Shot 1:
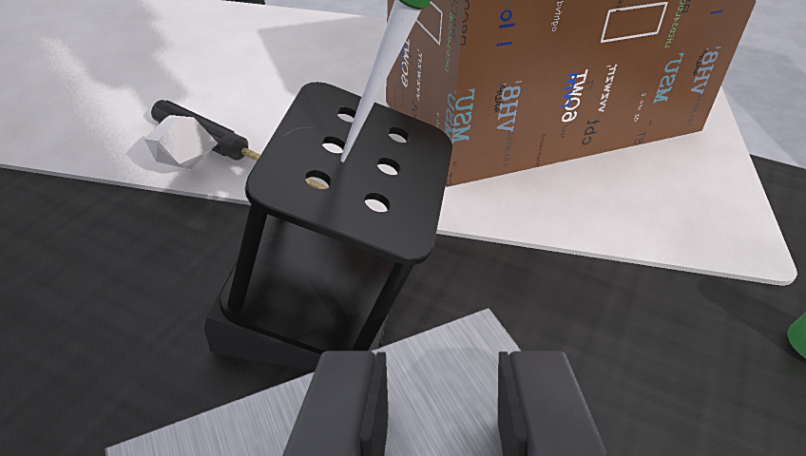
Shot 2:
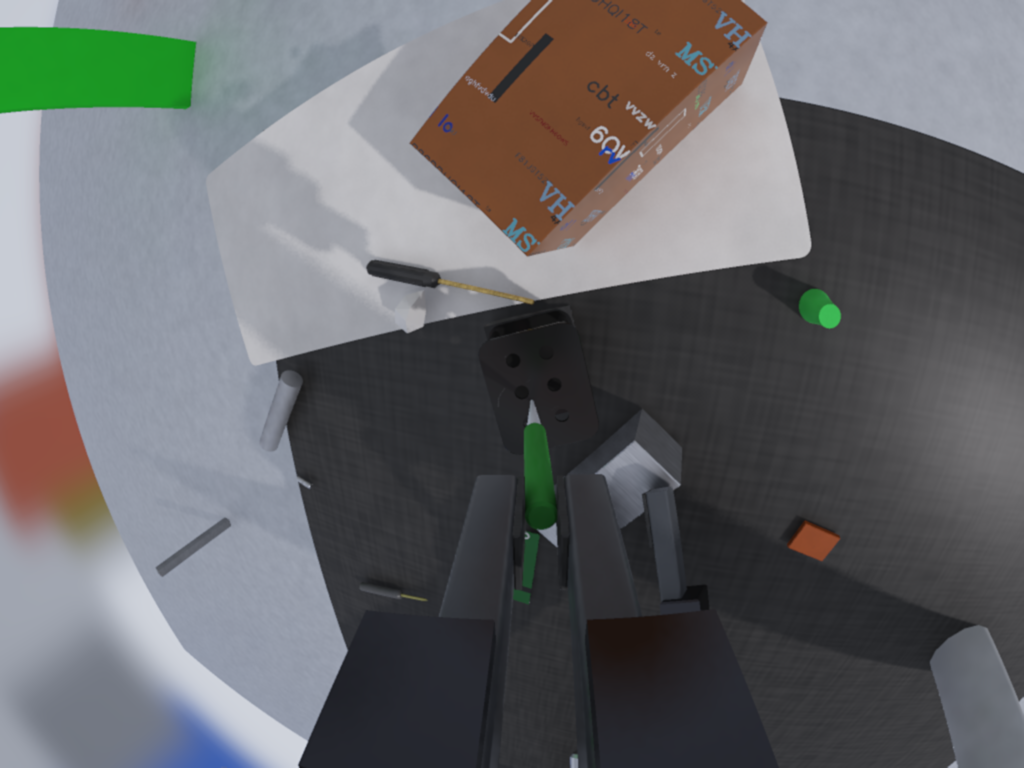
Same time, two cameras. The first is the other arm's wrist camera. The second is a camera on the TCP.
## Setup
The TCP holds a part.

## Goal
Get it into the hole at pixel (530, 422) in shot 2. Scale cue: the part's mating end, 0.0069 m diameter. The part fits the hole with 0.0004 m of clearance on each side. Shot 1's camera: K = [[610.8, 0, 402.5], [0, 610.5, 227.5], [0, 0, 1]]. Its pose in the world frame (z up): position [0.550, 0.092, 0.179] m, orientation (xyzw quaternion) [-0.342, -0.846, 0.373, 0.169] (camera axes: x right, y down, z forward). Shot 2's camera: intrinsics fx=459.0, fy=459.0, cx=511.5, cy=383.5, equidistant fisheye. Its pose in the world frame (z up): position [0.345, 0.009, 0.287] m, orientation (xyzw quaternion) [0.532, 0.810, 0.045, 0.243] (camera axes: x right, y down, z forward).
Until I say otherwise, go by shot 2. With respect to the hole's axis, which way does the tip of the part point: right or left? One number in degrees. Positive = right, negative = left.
-1.9
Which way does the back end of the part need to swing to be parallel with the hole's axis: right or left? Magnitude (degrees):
Left, 1.9°
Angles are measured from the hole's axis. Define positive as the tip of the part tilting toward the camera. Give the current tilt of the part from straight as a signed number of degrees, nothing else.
-3.2
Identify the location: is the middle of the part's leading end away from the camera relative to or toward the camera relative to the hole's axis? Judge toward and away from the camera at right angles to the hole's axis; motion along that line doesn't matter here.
Toward
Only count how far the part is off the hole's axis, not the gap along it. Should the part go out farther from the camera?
Yes
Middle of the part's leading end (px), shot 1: [342, 160]
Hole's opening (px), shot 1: [318, 179]
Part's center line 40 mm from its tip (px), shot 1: [392, 41]
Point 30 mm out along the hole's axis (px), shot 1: [347, 91]
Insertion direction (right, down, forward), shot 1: [-0.33, 0.67, 0.66]
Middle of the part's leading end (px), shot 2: [532, 401]
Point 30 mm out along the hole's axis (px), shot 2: [528, 445]
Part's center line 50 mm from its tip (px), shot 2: [534, 431]
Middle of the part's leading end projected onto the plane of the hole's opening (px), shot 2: [532, 401]
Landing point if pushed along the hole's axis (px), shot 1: [342, 160]
